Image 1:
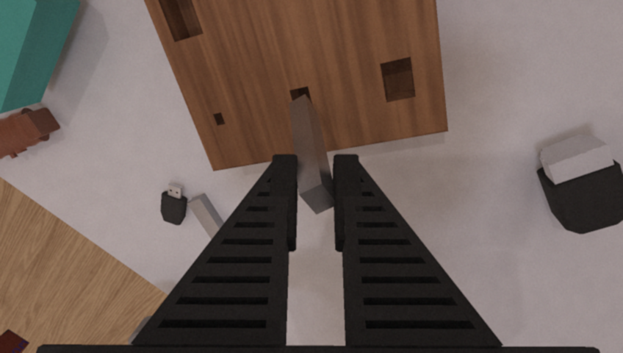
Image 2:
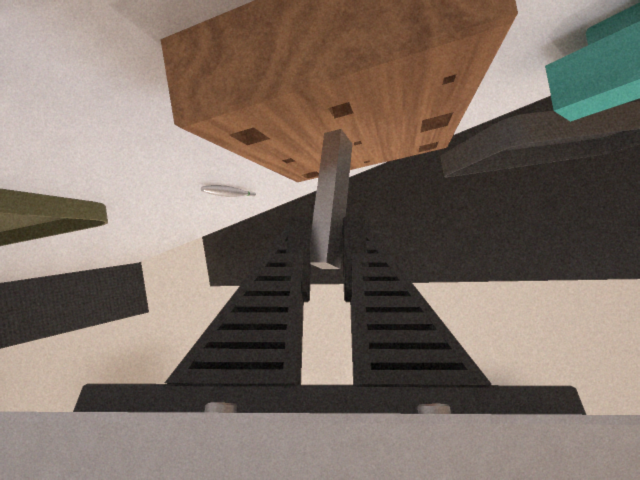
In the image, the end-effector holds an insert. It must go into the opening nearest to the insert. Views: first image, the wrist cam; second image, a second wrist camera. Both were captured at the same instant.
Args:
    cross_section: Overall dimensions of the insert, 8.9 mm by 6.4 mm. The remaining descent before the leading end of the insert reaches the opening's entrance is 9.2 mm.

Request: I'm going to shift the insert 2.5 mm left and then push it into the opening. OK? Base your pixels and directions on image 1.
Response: Not yet. Tilt the insert's tail end 16° left and 15° up in the image, pivoting on its leading end. Twist it 14° clockwise, as seen from its tail end. Then make that move, and push it straight in.

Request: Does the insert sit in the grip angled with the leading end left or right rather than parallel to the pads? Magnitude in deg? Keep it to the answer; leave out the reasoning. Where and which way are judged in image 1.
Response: 6° left

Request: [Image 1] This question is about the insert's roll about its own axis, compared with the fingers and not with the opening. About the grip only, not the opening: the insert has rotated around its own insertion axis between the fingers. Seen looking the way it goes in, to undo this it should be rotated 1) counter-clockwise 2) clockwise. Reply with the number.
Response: 2

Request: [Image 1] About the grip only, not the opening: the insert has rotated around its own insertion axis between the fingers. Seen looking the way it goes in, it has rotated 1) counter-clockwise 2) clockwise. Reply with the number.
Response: 1

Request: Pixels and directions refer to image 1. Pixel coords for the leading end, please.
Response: (303, 108)

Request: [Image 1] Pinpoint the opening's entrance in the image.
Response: (301, 101)

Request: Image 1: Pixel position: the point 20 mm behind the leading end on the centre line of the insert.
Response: (309, 142)

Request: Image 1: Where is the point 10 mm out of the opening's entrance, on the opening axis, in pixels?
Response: (296, 108)

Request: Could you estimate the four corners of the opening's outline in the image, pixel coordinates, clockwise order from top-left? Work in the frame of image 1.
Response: (289, 90), (307, 86), (314, 111), (296, 115)

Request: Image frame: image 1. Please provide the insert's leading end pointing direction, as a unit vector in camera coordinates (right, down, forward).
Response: [-0.10, -0.66, 0.74]

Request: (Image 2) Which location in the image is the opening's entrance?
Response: (341, 110)

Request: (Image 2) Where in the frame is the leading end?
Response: (338, 138)

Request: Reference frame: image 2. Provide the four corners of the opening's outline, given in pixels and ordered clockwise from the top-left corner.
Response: (327, 108), (349, 101), (353, 113), (334, 118)

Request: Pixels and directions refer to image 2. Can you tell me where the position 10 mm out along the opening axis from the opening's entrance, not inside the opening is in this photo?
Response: (346, 139)

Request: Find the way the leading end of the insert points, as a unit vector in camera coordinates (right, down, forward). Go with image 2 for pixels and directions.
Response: [0.11, -0.95, 0.28]

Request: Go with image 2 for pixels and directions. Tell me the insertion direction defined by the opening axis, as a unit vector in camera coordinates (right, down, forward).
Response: [-0.17, -0.98, 0.03]

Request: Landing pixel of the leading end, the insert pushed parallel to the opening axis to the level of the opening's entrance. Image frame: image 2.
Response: (333, 112)

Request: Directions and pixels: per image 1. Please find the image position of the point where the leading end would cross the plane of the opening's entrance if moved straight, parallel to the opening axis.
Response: (308, 101)

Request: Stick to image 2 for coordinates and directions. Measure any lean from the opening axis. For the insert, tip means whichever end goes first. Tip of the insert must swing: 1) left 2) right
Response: 1

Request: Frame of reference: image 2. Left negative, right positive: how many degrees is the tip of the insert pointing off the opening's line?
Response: 14°
